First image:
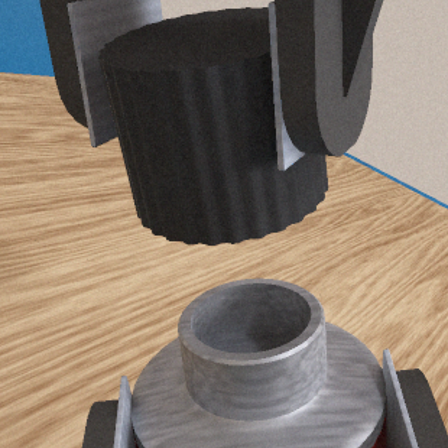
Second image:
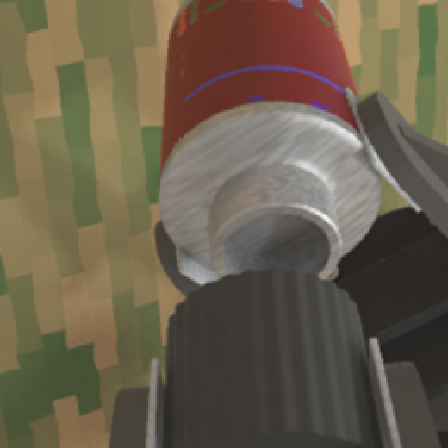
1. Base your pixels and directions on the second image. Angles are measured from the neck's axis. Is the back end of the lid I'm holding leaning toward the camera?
No.
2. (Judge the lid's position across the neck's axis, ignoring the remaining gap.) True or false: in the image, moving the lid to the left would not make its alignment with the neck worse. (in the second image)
False
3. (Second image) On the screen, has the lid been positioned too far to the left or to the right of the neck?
It has been positioned too far to the left.
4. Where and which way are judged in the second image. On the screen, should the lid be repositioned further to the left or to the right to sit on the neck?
It should be repositioned further to the right.
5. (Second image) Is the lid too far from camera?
No
